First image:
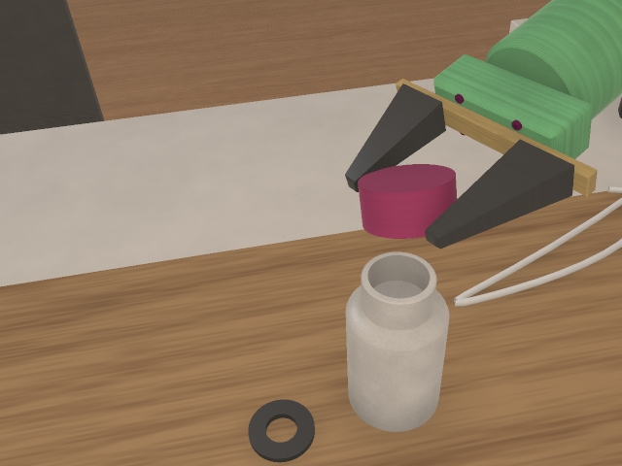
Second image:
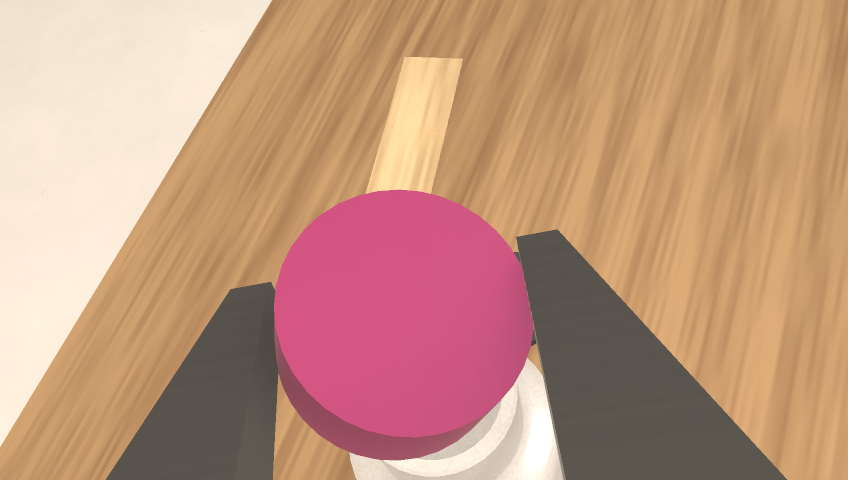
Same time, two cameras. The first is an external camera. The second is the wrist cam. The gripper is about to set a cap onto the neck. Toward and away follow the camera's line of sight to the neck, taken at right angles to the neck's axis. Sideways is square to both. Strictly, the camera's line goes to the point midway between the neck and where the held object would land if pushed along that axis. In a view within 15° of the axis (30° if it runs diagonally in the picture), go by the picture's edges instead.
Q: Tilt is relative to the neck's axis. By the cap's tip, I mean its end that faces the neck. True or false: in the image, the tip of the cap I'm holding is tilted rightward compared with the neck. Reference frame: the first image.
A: True
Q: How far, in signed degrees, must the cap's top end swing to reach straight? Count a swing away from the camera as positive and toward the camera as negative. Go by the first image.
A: -19°
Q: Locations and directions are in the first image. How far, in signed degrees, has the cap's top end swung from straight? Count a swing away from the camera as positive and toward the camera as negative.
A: +19°
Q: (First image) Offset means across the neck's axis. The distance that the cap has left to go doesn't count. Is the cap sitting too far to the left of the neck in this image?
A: No
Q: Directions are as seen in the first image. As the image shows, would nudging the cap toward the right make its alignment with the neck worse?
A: Yes
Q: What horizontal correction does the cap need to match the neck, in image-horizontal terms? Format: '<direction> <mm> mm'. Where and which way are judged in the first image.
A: left 3.8 mm
